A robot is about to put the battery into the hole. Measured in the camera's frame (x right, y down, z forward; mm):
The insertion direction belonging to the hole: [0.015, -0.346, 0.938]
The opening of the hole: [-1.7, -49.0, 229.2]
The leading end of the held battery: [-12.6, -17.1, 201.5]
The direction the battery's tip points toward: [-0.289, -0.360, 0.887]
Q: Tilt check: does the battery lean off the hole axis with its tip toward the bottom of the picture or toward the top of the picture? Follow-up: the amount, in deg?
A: 2° up
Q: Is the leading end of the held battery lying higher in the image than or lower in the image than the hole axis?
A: lower
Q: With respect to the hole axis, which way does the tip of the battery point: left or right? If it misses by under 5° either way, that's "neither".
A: left
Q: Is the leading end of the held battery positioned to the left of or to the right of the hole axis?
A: left
